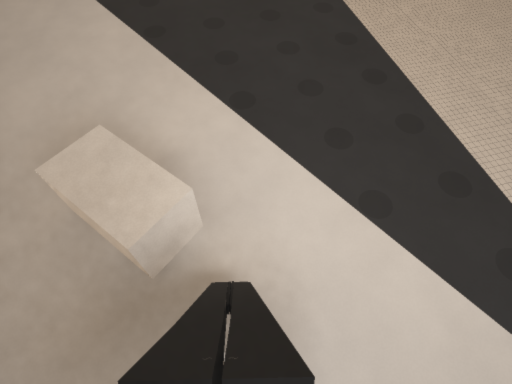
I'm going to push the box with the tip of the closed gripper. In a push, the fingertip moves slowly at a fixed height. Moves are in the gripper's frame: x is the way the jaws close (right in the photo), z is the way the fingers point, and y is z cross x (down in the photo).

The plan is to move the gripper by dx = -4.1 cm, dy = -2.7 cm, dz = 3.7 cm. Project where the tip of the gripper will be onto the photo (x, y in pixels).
(159, 204)

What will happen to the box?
It slides, and turns counterclockwise by about 10° (seen from above).
